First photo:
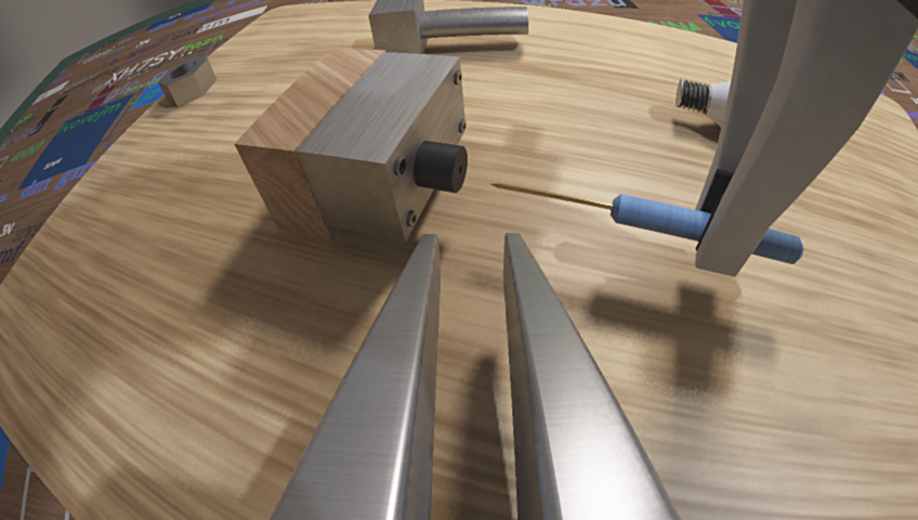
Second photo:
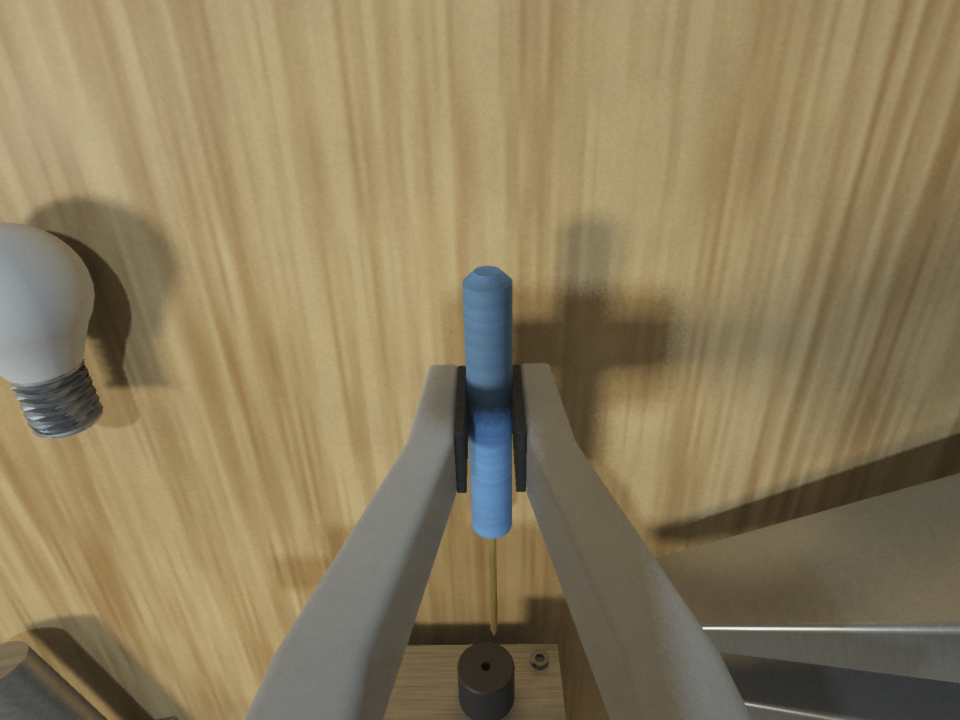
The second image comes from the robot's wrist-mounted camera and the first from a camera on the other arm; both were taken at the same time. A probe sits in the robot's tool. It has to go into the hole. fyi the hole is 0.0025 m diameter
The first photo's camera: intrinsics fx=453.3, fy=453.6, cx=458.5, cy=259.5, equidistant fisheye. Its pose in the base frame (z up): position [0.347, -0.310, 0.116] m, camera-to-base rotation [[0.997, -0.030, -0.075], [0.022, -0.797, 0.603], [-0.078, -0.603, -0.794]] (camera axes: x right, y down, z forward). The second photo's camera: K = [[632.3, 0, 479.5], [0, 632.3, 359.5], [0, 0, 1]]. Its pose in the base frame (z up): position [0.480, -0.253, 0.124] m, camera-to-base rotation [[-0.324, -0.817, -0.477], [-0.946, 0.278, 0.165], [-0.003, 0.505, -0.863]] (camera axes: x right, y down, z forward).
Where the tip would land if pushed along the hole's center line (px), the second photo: [494, 660]
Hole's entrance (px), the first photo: [460, 169]

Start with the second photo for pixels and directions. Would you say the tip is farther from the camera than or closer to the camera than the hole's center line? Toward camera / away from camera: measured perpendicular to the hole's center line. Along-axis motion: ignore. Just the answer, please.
Farther

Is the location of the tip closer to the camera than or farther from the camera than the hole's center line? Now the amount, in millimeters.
Farther, 2 mm

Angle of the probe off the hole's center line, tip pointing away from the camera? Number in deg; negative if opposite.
0

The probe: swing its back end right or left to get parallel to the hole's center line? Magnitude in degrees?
0°
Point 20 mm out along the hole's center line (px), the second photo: [484, 615]
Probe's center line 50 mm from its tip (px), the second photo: [491, 484]
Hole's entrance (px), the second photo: [485, 666]
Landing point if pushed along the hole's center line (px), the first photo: [458, 178]
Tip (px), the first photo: [490, 184]
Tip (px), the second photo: [494, 635]
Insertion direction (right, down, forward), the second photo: [0.02, 0.86, 0.50]
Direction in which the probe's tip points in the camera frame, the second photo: [0.02, 0.86, 0.51]
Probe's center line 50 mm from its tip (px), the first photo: [655, 216]

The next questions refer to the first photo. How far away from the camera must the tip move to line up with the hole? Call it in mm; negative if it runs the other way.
1

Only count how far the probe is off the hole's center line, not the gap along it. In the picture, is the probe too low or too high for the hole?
It's too low in the picture.

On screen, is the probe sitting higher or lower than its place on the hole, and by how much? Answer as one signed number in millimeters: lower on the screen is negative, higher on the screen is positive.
-3 mm
